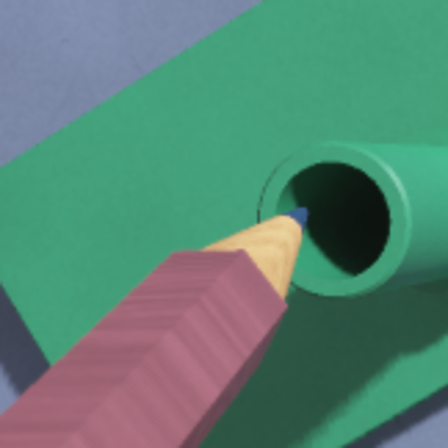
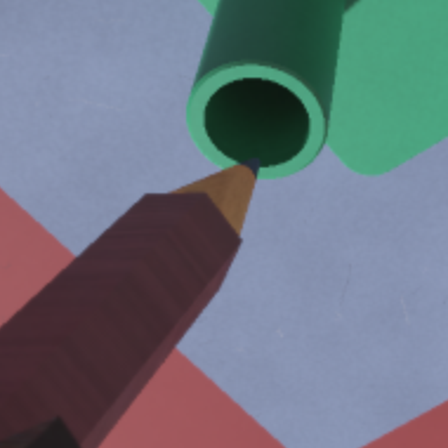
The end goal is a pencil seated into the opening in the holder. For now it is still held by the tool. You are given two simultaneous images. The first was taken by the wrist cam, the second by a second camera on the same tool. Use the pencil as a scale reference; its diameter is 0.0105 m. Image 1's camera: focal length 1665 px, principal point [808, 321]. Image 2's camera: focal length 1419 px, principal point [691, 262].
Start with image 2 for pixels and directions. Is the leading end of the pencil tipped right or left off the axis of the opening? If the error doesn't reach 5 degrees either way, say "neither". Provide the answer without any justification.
right
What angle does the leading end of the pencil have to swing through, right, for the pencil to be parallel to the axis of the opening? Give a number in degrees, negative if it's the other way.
-11
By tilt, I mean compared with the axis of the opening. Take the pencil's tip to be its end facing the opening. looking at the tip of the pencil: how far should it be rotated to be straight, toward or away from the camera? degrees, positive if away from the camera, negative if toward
-13°
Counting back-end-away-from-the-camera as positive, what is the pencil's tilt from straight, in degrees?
-13 degrees
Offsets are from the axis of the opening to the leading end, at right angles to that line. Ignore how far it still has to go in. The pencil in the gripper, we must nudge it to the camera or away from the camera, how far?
To the camera, 1 mm.
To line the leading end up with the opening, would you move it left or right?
left
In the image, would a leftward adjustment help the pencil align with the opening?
Yes
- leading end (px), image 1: [302, 212]
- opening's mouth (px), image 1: [332, 221]
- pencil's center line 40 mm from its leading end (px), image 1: [150, 383]
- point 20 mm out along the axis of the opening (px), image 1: [243, 228]
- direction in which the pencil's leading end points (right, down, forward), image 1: [-0.03, -0.35, 0.94]
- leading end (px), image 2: [255, 162]
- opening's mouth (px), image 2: [257, 123]
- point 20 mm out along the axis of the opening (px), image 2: [235, 226]
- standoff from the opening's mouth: 7 mm
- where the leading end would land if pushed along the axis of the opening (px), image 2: [262, 130]
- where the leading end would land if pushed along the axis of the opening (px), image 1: [328, 210]
